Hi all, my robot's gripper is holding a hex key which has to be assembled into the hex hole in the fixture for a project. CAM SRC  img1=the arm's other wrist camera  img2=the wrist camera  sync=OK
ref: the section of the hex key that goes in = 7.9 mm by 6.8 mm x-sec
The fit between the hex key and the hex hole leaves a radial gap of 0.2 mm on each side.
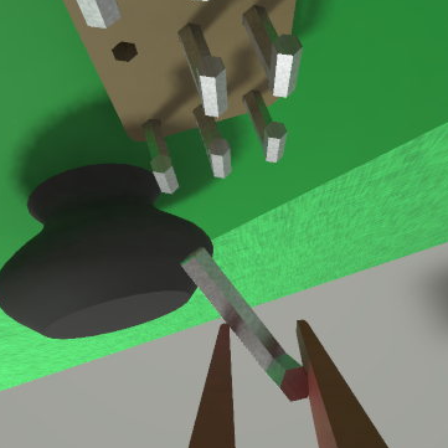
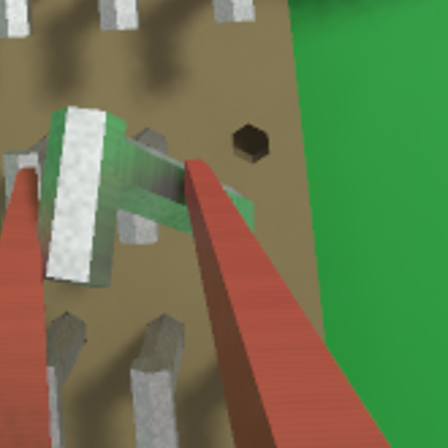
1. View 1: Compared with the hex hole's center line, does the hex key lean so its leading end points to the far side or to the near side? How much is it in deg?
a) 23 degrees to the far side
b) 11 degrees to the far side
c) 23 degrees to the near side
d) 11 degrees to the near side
c
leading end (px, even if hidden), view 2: (230, 218)
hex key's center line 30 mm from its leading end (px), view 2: (111, 166)

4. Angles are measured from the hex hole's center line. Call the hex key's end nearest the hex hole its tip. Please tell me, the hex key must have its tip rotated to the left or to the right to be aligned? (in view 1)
To the right.

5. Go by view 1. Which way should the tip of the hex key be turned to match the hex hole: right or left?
Right

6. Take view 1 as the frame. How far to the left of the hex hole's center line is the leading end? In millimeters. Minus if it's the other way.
-2.3

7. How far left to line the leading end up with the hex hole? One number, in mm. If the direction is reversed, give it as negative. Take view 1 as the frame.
2.3
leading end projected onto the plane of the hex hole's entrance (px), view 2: (238, 138)
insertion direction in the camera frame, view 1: [-0.29, -0.88, 0.38]

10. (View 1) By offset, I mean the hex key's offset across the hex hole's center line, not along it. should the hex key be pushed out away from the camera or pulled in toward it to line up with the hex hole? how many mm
pulled in toward the camera, 1.1 mm

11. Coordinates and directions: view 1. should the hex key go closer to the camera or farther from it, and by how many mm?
closer to the camera, 1.1 mm
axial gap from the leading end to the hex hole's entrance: 68.2 mm
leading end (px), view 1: (191, 254)
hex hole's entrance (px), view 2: (250, 143)
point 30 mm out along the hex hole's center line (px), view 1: (146, 129)

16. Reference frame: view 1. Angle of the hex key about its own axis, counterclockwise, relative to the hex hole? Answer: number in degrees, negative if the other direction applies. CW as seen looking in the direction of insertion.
-3

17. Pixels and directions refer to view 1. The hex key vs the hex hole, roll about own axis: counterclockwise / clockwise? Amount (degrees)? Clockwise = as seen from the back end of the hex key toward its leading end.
clockwise, 3 degrees
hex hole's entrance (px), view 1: (124, 51)
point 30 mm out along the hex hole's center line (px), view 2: (250, 171)
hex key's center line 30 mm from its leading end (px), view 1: (265, 349)
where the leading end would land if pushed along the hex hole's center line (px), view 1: (133, 52)
